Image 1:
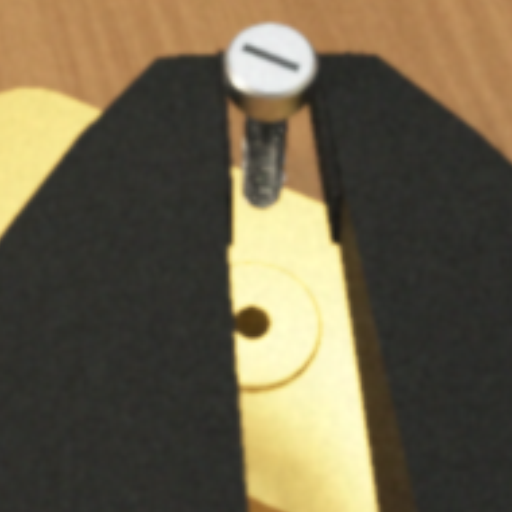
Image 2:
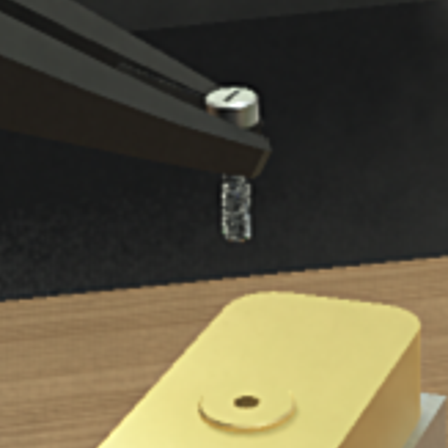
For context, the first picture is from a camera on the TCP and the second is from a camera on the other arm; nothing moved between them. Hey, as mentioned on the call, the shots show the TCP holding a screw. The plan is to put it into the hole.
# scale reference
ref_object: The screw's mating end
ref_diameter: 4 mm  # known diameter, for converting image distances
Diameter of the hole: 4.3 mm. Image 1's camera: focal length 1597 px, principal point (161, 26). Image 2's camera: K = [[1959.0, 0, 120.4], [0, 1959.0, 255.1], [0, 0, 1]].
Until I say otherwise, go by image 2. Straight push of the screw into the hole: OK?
Yes. It's lined up and straight, so slide it straight in.
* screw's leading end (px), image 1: (261, 192)
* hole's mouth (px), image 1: (252, 322)
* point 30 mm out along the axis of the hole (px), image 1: (262, 183)
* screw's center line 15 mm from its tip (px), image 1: (267, 105)
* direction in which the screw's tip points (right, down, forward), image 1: [0.01, 0.59, 0.81]
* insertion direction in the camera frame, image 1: [0.02, 0.58, 0.81]
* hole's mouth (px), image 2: (246, 402)
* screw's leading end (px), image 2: (237, 236)
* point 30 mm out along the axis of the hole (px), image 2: (237, 226)
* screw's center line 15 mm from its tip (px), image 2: (233, 143)
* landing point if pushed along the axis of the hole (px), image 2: (246, 402)
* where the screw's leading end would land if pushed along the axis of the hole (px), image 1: (252, 322)

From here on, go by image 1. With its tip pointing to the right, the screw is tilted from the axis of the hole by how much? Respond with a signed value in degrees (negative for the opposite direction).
0
